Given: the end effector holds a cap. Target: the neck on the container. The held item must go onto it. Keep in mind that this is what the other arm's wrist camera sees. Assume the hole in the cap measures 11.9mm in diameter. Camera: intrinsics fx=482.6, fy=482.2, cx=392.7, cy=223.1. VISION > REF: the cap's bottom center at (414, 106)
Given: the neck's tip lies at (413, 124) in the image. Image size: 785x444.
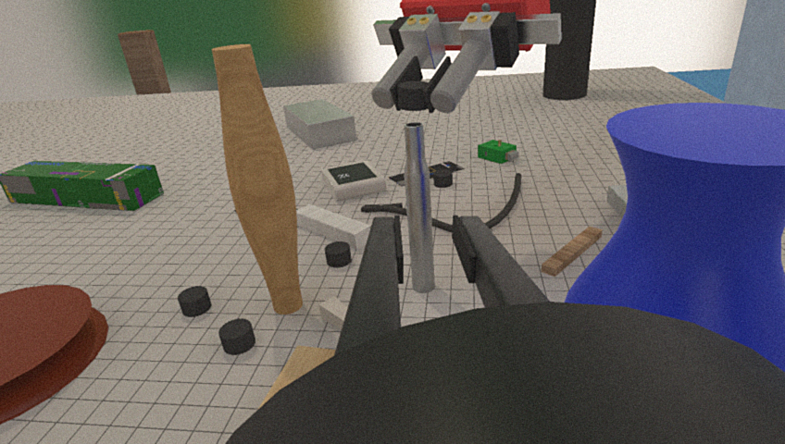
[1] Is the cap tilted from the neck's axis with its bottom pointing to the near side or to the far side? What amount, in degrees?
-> Far side, 2°

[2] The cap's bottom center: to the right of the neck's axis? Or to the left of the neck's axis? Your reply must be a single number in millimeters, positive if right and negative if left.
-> 1.2

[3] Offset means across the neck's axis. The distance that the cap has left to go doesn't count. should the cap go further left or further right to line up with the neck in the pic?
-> further left

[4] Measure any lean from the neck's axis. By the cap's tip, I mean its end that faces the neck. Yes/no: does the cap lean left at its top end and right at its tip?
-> no

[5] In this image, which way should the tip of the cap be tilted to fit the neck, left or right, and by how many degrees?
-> Right, 3 degrees

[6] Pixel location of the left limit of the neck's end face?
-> (404, 125)

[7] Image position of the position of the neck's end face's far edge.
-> (413, 121)

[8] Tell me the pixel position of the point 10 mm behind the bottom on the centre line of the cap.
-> (414, 87)

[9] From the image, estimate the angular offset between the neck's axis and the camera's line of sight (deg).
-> 74°

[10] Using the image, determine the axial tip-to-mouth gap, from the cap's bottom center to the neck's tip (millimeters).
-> 8.9 mm

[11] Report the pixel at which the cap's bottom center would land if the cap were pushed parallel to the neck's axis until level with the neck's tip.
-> (415, 123)
